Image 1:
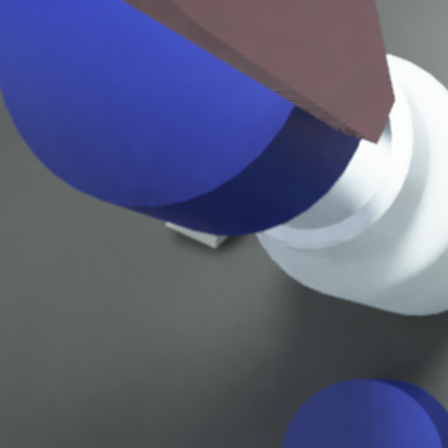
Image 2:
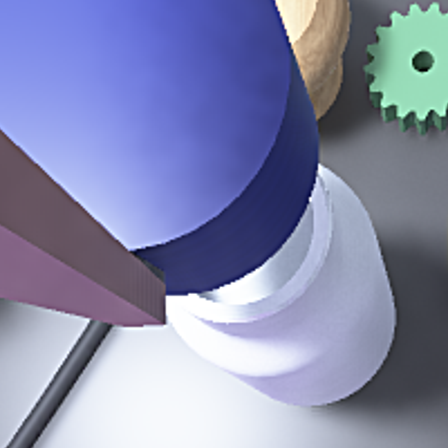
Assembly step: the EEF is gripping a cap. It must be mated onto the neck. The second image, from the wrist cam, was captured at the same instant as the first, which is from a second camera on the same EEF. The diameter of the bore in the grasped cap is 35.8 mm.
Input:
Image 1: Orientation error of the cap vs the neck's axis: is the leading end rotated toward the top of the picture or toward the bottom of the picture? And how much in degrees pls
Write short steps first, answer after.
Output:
Leading end at [233, 86]
20 mm back along its center line: [162, 34]
If it were straight, that would be at [162, 34]
The difference has a component of 0.0 px toward the bottom of the picture
At about 8.88 px/mm, that's 0.0 / 8.88 = 0.0 mm
Its back end leans asin(0.0 / 20) = 0° that way
=> 0 degrees
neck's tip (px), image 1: [309, 142]
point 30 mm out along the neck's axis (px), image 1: [237, 90]
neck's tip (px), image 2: [234, 224]
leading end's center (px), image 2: [181, 156]
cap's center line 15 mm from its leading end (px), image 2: [146, 111]
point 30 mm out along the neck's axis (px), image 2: [185, 160]
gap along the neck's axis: 31.6 mm
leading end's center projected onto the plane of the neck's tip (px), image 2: [234, 224]
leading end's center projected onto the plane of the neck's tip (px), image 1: [310, 142]
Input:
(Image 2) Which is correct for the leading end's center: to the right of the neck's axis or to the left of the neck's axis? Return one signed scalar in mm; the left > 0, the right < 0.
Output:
0.1
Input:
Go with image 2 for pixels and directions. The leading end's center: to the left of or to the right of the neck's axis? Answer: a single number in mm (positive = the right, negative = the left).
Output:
-0.1
